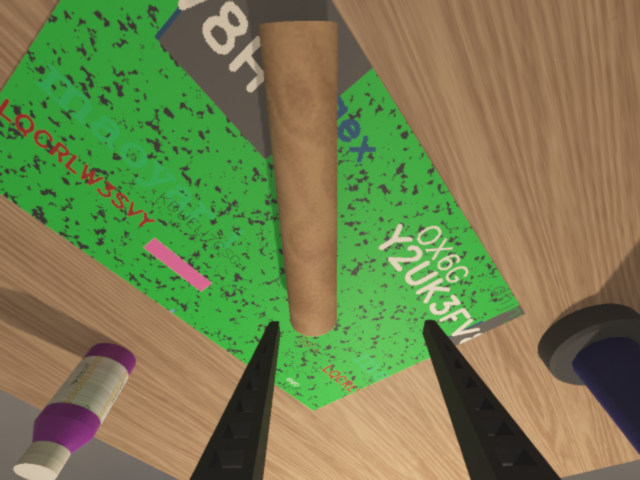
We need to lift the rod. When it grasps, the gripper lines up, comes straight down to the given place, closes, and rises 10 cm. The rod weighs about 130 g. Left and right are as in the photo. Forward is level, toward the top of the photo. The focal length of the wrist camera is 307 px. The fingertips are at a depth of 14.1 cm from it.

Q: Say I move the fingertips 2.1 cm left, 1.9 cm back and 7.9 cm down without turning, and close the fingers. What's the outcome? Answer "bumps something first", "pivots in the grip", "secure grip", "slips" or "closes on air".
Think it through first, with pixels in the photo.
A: Open fingertips: [264, 261] and [357, 261]
Their height above the table: 2.1 cm
Way in: clear.
The fingers overlap it by 1.7 cm from their tips.
Width at the pads: 3.7 cm
Once gripped, the pads press on it about 5° from head-on.
Weight: about 130 g
Center of mass: [307, 208], 4.0 cm horizontally from the middle of where it's gripped
The pads can hold that.
Answer: secure grip

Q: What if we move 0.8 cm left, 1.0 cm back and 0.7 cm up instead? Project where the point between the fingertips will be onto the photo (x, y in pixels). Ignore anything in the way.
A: [334, 352]

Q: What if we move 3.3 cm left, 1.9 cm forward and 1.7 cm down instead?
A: [281, 272]

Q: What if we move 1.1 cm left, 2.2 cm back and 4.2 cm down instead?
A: [326, 299]

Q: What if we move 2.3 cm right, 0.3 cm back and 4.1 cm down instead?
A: [384, 277]

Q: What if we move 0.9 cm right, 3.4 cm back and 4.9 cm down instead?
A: [355, 306]

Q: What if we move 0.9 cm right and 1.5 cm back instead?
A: [369, 349]

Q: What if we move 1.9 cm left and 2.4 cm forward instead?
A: [308, 287]

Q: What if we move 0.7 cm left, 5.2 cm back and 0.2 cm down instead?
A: [333, 390]
